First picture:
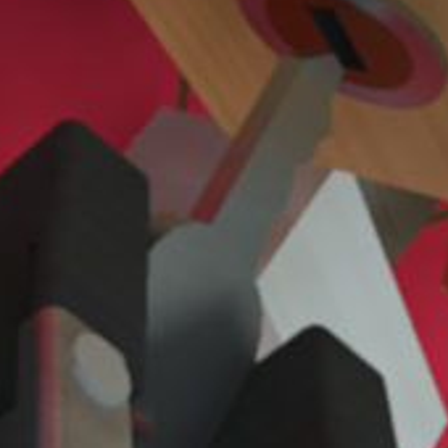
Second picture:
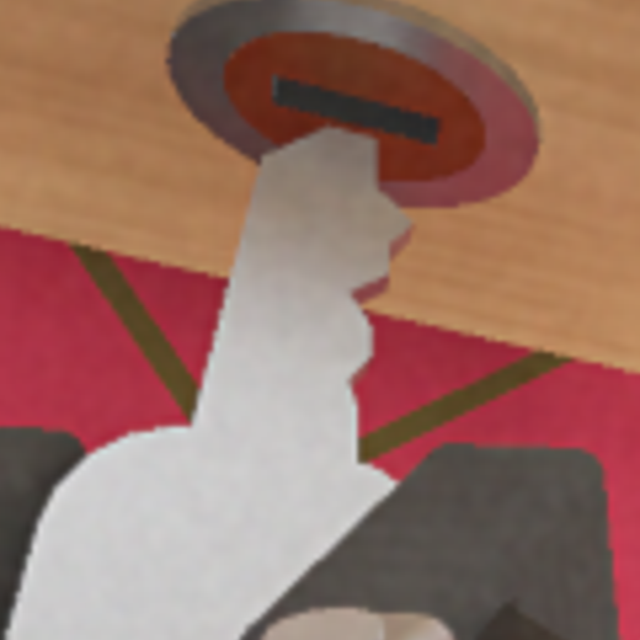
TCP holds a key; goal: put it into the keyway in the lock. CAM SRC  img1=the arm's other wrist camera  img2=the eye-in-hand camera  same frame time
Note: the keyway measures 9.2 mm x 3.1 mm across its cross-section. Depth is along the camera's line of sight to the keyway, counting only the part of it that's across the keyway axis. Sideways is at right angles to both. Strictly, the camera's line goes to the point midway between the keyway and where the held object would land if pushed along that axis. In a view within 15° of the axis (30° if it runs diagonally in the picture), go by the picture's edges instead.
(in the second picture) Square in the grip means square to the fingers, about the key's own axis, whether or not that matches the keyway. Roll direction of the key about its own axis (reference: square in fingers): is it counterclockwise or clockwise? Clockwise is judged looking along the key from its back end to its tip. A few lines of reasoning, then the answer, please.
Across its tip, its midline runs from (328, 137) to (375, 149)
Square in the fingers, that would run from (329, 143) to (373, 144)
So it's rolled about 25° clockwise
Final answer: Clockwise
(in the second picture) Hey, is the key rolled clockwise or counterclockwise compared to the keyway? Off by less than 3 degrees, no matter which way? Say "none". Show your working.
Across its tip, its midline runs from (328, 137) to (375, 149)
Matched to the keyway, that would run from (328, 137) to (375, 149)
So it's rolled about 0°
Final answer: none
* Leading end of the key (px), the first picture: (327, 60)
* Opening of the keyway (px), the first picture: (337, 38)
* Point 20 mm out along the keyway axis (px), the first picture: (231, 227)
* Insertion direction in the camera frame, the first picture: [0.50, -0.74, 0.45]
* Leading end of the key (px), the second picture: (351, 143)
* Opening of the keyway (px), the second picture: (356, 110)
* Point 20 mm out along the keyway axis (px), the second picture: (283, 421)
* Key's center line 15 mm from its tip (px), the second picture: (296, 376)
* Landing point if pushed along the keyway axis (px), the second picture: (359, 110)
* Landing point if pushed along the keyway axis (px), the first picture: (339, 40)
